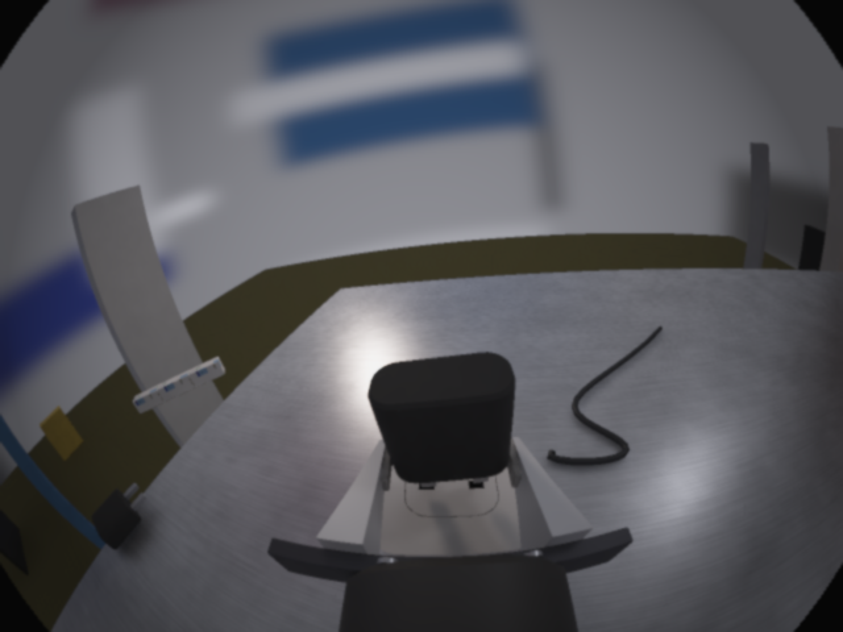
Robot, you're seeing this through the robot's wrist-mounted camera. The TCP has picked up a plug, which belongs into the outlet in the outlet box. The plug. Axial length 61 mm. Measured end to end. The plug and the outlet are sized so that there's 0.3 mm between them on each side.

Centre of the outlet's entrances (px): (451, 485)
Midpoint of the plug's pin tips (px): (454, 481)
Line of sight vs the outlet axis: 32°
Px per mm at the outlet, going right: 2.3
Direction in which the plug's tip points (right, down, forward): [0.15, 0.87, 0.48]
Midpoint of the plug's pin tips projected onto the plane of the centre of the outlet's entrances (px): (454, 487)
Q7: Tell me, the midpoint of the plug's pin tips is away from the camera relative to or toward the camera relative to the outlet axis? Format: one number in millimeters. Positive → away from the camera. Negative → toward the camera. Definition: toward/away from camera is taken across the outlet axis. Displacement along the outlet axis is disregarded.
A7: -1.1
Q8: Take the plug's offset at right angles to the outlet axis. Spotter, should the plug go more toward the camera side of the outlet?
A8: No
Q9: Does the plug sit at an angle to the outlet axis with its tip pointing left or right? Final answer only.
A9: Right
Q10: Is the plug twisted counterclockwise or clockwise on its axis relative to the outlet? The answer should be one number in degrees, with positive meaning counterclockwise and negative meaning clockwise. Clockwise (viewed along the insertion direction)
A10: 0
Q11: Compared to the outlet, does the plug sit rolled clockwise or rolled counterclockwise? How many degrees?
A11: 0°
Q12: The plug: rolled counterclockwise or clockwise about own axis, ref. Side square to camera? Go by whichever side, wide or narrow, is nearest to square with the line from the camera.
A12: Clockwise
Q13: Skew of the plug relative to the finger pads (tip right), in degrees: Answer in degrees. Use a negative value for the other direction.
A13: 7
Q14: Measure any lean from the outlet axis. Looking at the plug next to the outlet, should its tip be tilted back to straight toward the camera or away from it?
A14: Its tip should be tilted back toward the camera.
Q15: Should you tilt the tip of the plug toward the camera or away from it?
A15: toward
